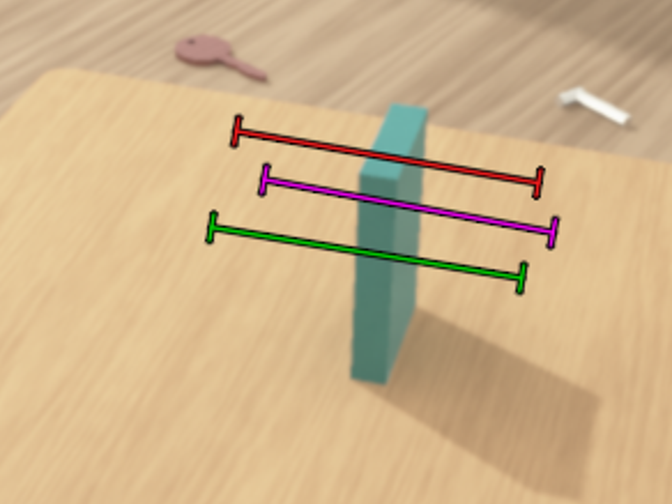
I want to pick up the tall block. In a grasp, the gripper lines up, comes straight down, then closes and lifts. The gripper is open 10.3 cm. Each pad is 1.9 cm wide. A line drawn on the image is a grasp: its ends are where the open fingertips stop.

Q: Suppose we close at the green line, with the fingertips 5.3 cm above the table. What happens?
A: It's held firmly, and lifts cleanly.
